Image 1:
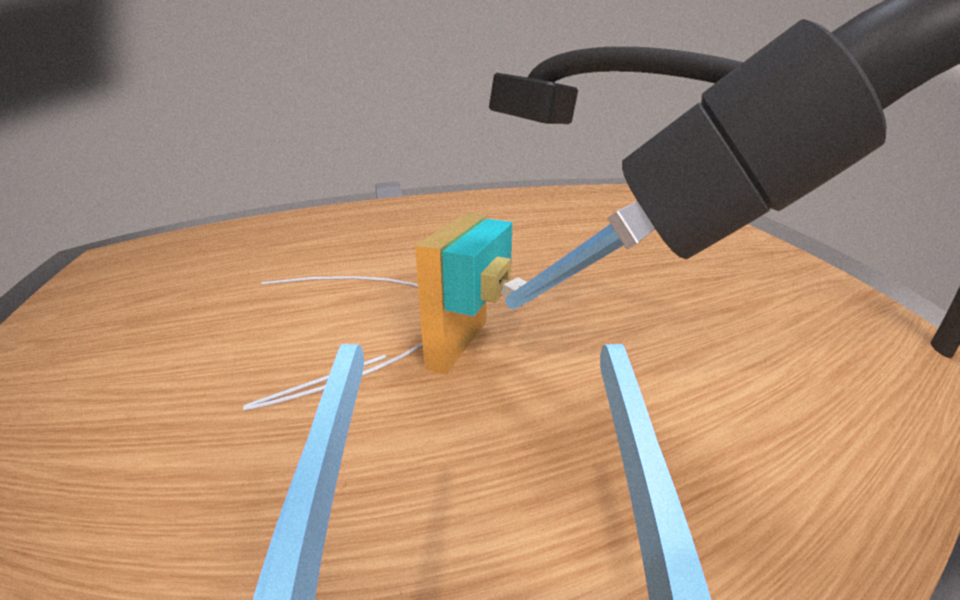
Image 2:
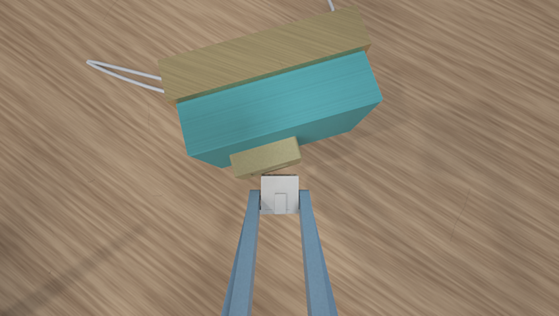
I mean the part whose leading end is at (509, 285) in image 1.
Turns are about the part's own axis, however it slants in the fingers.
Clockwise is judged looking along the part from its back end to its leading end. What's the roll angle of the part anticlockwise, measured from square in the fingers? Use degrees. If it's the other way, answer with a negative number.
-4
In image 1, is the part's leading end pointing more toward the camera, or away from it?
away
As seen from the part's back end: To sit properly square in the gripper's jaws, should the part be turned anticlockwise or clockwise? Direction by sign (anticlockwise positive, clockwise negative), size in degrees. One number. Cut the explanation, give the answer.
+4
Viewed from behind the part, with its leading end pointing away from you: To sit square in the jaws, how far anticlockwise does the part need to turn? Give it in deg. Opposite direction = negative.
+4
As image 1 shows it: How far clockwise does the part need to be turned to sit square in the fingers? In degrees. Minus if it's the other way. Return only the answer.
-4
